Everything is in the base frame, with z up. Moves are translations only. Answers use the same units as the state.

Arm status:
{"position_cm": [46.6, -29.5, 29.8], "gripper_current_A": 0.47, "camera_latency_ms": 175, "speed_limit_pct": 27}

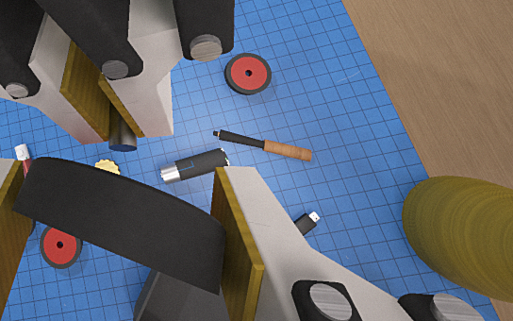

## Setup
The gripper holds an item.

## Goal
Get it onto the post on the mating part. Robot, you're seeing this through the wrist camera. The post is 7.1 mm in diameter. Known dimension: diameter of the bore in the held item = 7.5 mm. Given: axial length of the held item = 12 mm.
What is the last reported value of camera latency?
175 ms

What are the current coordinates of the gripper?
[46.6, -29.5, 29.8]

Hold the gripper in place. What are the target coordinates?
[46.6, -29.5, 29.8]
